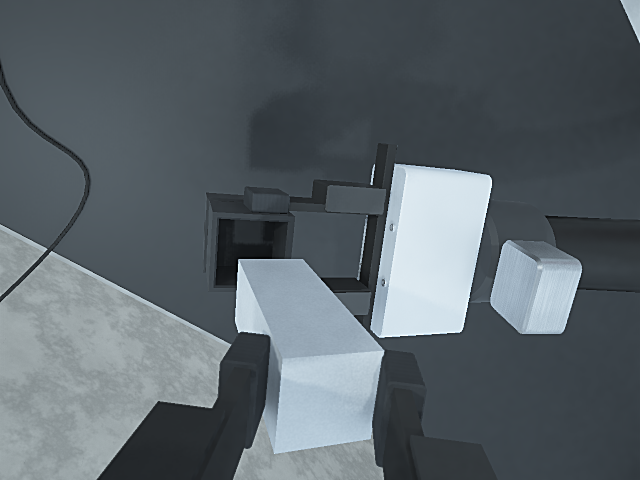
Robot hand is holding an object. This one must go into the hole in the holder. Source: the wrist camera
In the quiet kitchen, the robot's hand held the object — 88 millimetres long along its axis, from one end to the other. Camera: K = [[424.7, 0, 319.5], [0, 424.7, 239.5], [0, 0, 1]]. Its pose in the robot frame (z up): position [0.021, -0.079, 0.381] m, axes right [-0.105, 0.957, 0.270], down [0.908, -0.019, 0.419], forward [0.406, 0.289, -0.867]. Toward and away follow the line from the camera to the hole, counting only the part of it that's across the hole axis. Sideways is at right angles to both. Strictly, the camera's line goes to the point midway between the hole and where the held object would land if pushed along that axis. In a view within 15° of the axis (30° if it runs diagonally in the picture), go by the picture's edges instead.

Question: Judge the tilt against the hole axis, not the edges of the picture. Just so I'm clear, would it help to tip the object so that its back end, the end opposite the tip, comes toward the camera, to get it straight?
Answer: Yes

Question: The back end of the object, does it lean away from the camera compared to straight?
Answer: Yes

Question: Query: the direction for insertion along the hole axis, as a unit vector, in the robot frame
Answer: [0.18, 0.00, -0.98]

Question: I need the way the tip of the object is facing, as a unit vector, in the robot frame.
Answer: [0.16, -0.03, -0.99]

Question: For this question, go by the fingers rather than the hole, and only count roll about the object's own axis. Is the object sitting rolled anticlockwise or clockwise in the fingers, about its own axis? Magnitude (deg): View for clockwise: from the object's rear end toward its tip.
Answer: 0°

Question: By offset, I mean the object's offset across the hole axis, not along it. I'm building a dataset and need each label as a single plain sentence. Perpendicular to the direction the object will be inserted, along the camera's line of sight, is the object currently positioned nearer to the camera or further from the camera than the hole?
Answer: It is positioned further from the camera.

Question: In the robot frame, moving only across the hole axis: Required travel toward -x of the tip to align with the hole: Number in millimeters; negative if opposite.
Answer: 11.4

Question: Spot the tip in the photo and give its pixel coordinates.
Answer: (269, 289)

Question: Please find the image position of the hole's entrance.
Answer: (252, 254)

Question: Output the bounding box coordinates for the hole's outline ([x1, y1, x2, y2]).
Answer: [215, 219, 288, 286]

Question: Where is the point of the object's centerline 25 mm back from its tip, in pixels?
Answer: (281, 311)

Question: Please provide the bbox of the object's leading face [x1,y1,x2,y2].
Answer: [235, 259, 302, 320]

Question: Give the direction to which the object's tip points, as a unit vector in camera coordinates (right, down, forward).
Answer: [-0.31, -0.27, 0.91]

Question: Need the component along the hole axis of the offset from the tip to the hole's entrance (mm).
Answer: 22.5 mm

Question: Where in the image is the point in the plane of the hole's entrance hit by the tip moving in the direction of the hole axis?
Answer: (261, 274)

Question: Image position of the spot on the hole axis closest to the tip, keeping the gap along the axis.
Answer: (258, 267)
